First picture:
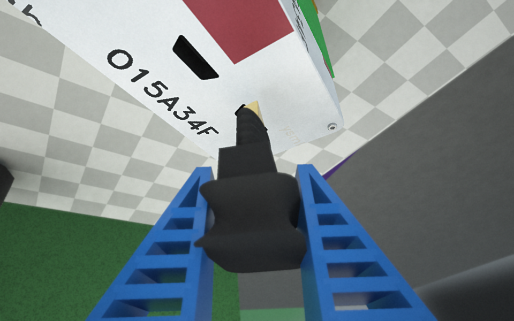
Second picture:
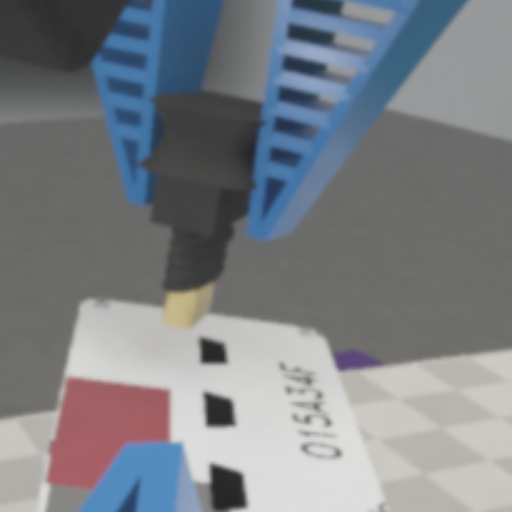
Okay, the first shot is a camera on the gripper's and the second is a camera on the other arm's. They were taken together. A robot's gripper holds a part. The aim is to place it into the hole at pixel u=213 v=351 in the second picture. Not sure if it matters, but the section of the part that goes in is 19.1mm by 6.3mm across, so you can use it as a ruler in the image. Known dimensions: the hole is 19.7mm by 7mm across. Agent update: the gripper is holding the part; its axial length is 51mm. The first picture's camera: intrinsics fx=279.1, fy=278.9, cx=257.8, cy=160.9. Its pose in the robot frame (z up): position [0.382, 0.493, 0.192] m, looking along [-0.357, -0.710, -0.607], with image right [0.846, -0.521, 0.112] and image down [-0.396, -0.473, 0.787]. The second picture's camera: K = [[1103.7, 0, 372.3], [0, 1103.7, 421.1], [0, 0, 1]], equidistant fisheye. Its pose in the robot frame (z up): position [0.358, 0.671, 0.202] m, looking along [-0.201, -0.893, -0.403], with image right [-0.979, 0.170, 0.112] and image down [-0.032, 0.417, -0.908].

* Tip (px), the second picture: [187, 317]
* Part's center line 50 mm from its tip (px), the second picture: [224, 107]
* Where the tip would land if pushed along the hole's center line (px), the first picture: [254, 98]
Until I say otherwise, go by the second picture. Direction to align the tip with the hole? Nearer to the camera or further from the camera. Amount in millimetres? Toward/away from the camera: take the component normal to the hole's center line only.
Further, 10.9 mm
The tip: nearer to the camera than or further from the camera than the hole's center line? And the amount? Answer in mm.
Nearer, 10.9 mm
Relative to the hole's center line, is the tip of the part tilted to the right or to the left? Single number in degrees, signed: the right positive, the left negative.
0
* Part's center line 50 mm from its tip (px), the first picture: [258, 253]
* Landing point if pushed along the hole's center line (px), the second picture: [180, 362]
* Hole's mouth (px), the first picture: [250, 120]
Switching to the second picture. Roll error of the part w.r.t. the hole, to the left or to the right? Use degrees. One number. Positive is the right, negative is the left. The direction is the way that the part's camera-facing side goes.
-20
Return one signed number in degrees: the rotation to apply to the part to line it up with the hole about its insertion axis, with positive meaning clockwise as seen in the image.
-20
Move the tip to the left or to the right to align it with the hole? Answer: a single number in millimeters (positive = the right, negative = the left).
7.4
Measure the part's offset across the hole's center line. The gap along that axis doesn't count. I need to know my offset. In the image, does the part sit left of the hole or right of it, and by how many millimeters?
Left of it, 7.4 mm
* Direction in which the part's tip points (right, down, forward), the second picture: [-0.21, 0.90, 0.37]
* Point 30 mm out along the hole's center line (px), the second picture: [234, 235]
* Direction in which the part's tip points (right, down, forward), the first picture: [-0.03, -0.83, 0.56]
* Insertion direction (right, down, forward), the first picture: [-0.03, -0.82, 0.57]
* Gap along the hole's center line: 11.3 mm
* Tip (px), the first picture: [254, 119]
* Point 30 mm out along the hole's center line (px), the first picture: [251, 179]
